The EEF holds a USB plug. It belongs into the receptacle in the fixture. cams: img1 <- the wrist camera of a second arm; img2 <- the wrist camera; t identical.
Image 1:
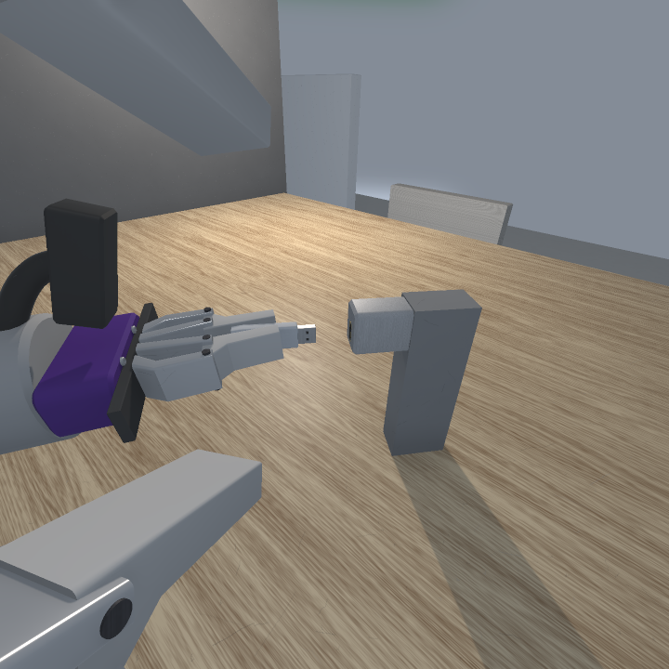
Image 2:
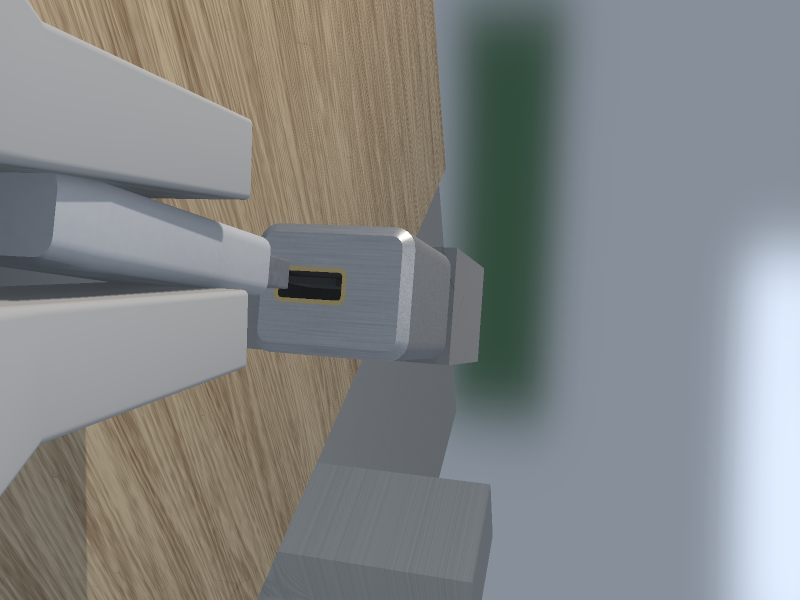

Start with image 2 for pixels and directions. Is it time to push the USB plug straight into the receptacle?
Yes. It's lined up and straight, so guide it straight in.
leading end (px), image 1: (315, 333)
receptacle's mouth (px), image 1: (350, 331)
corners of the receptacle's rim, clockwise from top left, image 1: (349, 321), (351, 325), (350, 341), (349, 337)
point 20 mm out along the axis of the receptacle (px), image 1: (320, 333)
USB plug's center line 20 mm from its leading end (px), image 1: (285, 335)
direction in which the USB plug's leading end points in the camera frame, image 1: [0.99, -0.07, 0.16]
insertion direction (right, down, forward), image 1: [0.99, -0.07, 0.16]
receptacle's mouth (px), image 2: (309, 285)
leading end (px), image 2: (254, 272)
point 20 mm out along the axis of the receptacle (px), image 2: (264, 274)
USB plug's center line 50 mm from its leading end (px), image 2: (10, 217)
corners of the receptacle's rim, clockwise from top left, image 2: (279, 269), (342, 273), (340, 300), (277, 296)
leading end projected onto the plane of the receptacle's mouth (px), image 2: (309, 285)
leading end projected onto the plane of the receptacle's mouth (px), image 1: (350, 331)
